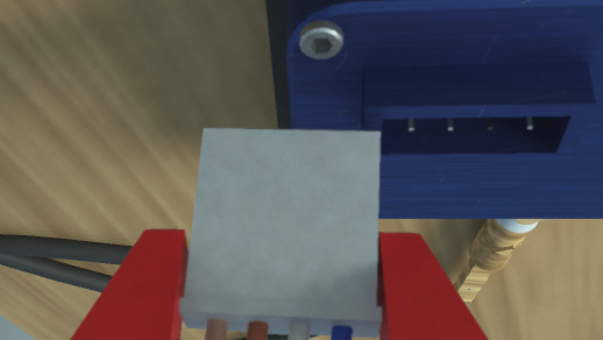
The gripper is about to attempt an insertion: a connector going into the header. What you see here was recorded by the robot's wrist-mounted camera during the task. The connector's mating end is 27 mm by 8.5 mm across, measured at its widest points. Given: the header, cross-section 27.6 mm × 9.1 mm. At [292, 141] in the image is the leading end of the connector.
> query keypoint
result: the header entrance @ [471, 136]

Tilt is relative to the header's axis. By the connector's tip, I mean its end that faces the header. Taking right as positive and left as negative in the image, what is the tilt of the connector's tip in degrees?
3°
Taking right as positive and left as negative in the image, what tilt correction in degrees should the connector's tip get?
-3°
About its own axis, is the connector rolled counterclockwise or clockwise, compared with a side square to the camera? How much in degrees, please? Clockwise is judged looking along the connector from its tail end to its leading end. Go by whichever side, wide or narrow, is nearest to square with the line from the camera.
Counterclockwise, 5 degrees
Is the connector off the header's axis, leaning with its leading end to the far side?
No
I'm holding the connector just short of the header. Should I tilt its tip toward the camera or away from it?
Away from the camera.
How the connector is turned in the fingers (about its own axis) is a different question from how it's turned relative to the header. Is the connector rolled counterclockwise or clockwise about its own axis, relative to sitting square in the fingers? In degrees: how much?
Counterclockwise, 4 degrees
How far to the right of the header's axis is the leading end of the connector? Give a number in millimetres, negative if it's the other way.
-27.5
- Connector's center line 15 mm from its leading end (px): [286, 229]
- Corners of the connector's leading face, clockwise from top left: [203, 126], [380, 130], [377, 156], [211, 152]
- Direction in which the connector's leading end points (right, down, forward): [0.08, -0.93, 0.36]
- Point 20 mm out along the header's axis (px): [482, 248]
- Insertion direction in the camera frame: [0.06, -0.87, 0.50]
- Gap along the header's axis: 1.2 mm
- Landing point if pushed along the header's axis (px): [292, 135]
